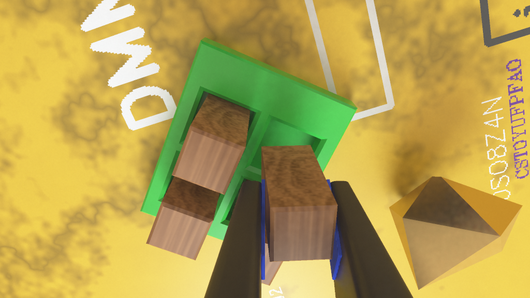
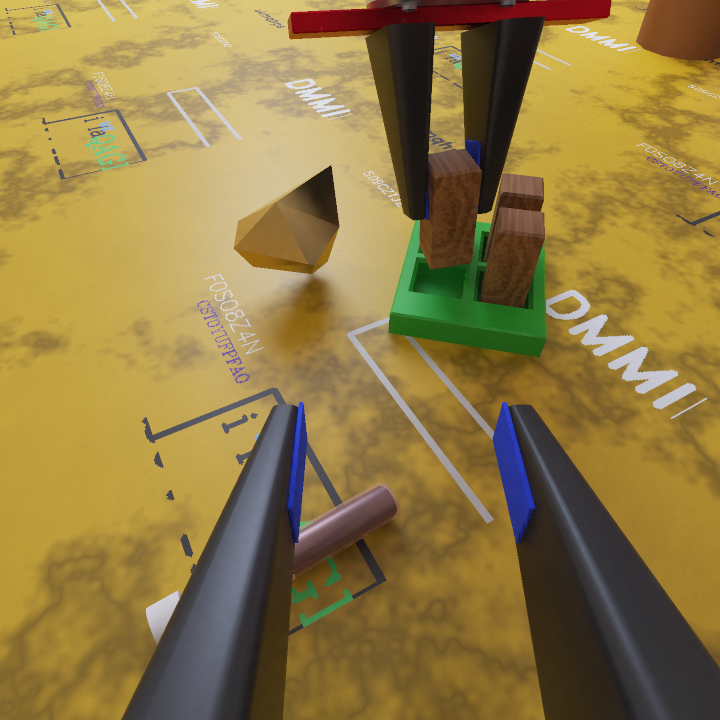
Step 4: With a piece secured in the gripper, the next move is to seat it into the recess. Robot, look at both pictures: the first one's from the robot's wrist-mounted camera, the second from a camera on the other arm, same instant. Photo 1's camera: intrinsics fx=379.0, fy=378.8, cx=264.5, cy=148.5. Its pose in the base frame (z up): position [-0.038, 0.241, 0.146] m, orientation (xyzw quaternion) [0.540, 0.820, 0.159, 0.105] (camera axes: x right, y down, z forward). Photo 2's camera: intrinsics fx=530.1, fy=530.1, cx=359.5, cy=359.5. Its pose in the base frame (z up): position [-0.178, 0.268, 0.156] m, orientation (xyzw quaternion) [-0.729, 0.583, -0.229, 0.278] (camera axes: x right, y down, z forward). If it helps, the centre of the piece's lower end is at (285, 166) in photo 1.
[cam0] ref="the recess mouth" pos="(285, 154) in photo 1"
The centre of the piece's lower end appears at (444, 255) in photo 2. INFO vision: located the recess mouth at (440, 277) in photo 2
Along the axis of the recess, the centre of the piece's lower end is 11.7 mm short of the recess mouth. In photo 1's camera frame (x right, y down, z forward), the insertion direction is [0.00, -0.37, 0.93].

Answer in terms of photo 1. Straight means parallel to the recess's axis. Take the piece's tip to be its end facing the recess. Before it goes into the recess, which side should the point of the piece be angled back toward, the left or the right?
It should be angled back toward the right.

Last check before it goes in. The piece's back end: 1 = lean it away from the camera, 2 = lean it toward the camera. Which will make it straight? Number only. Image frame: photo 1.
2

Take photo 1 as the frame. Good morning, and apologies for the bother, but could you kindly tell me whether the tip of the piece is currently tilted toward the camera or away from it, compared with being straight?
Toward

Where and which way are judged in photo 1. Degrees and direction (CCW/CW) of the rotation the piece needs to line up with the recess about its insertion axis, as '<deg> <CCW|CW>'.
23.3 CW

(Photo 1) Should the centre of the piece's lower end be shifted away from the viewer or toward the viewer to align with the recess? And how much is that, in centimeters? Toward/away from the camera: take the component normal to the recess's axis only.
Toward, 0.02 cm
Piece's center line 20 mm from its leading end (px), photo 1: (292, 193)
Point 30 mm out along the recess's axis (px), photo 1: (289, 189)
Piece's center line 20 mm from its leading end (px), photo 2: (447, 215)
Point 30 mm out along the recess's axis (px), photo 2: (449, 219)
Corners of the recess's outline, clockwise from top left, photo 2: (419, 259), (466, 266), (462, 296), (412, 289)
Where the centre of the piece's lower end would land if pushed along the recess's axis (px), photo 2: (441, 276)
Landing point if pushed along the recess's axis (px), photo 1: (283, 154)
